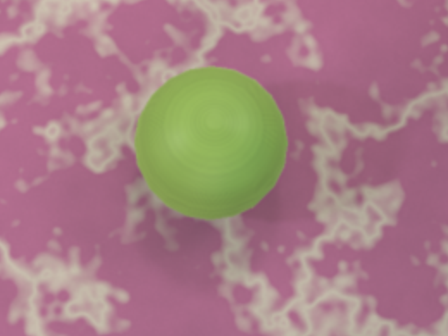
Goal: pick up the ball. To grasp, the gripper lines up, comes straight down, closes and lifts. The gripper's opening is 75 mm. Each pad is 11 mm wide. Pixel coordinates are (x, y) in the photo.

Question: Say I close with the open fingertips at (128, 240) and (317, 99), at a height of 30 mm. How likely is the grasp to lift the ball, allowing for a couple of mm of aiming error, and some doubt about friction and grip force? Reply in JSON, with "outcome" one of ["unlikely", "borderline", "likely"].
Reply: {"outcome": "borderline"}
